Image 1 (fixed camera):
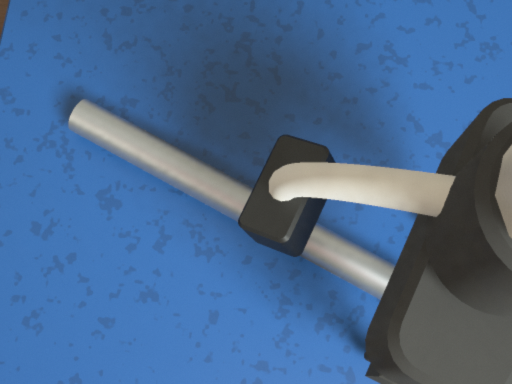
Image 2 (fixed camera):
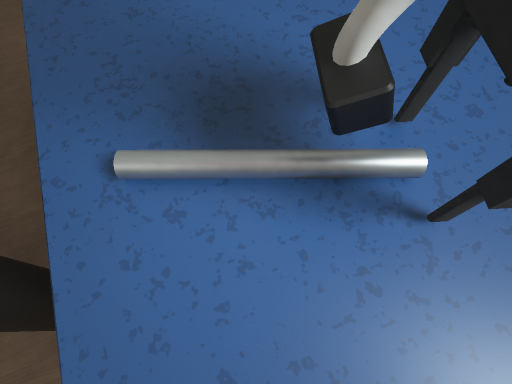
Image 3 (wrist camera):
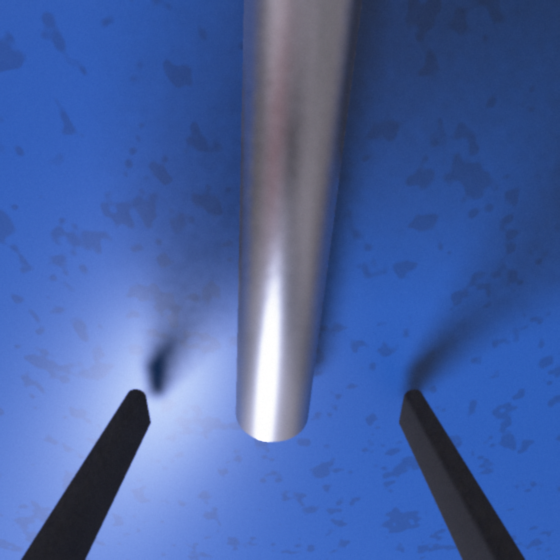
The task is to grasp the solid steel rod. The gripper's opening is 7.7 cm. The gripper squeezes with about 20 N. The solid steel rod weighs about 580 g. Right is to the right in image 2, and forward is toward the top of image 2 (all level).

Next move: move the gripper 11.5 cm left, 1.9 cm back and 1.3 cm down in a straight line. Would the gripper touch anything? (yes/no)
yes
